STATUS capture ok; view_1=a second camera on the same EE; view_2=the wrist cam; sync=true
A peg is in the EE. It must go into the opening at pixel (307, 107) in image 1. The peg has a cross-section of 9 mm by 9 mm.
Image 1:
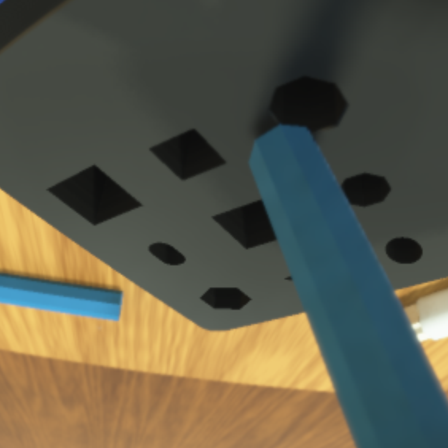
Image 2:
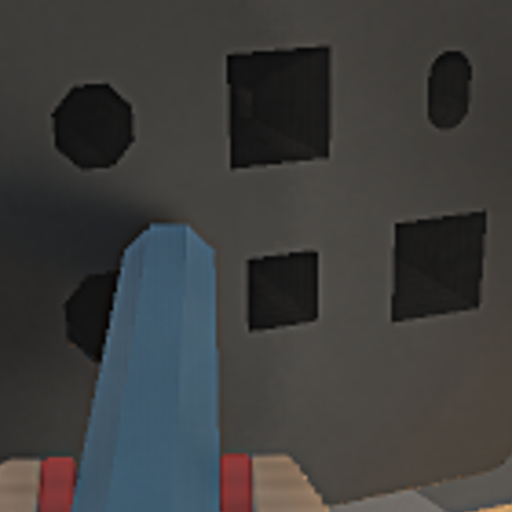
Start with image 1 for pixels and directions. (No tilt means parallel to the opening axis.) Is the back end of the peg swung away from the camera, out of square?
No
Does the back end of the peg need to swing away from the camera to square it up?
Yes
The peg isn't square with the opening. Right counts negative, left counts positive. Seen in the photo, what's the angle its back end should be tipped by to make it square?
16.5°
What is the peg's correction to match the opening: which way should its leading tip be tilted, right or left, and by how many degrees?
Right, 16.5 degrees
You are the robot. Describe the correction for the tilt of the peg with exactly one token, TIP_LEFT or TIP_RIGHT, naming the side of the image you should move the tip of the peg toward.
TIP_RIGHT
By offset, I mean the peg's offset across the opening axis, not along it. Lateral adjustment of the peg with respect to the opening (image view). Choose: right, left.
Right
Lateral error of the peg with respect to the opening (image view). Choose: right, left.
Left
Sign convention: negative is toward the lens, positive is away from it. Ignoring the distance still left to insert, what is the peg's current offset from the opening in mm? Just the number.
7
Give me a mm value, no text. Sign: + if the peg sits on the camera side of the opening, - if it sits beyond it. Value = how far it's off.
-7
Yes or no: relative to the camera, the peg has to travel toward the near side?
Yes
